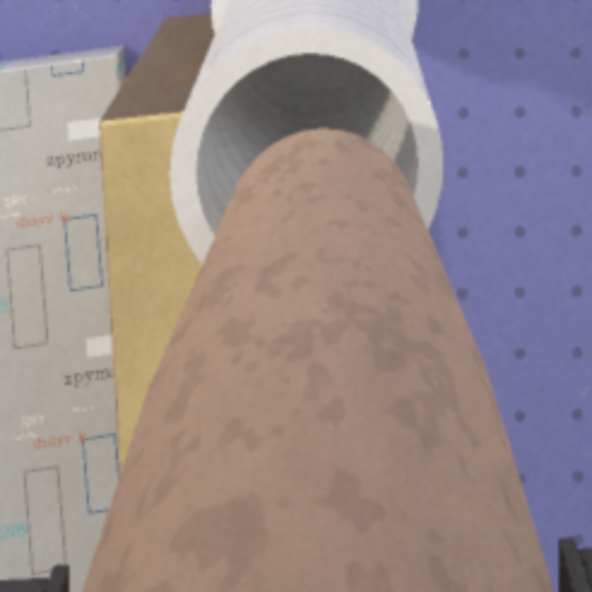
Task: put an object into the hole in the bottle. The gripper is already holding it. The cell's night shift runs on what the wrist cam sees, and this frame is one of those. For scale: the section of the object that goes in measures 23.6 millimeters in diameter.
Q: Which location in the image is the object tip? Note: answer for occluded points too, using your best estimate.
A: [322, 227]

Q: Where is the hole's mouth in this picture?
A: [308, 167]

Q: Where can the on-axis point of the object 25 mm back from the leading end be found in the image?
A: [319, 533]

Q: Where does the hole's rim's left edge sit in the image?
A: [196, 168]

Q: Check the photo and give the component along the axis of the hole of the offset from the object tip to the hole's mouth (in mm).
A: 7.5 mm

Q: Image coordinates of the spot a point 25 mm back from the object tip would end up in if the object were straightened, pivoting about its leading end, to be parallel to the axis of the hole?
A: [319, 531]

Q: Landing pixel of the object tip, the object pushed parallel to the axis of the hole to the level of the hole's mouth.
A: [322, 178]

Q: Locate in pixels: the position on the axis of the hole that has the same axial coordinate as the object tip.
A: [306, 215]

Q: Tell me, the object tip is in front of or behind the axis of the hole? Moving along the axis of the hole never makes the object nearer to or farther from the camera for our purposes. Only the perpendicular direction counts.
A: behind

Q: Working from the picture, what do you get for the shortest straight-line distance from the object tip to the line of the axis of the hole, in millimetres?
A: 1.9 mm
